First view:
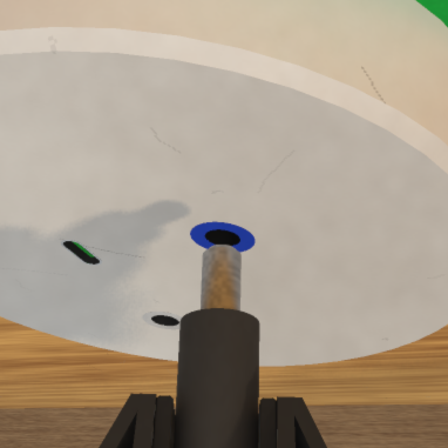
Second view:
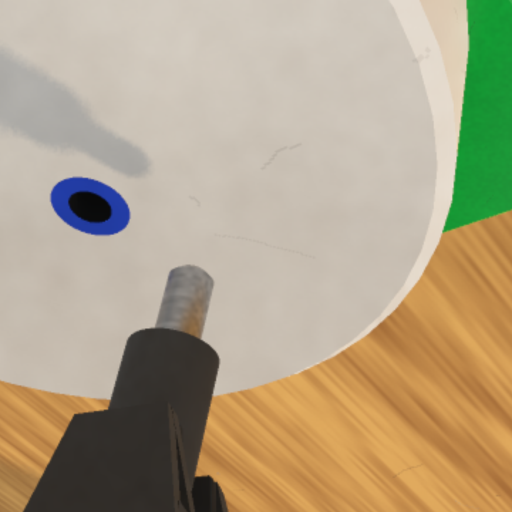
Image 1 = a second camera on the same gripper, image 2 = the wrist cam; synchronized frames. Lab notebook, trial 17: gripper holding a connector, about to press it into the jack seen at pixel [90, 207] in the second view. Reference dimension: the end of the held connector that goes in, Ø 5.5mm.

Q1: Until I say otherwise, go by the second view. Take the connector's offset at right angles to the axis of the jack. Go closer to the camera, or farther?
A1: Farther.

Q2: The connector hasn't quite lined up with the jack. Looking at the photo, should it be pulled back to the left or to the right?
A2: It should be pulled back to the left.

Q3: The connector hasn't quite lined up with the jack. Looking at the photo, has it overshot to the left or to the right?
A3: It has overshot to the right.

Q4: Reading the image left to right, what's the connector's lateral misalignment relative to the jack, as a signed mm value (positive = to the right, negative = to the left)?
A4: +14.6 mm

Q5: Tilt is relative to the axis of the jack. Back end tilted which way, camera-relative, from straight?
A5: Away from the camera.

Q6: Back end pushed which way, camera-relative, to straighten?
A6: Toward the camera.

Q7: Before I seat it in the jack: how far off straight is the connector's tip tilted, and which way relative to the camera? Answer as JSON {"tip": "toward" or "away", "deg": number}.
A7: {"tip": "toward", "deg": 5}

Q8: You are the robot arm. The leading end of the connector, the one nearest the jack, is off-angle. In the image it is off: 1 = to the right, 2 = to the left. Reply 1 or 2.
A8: 2
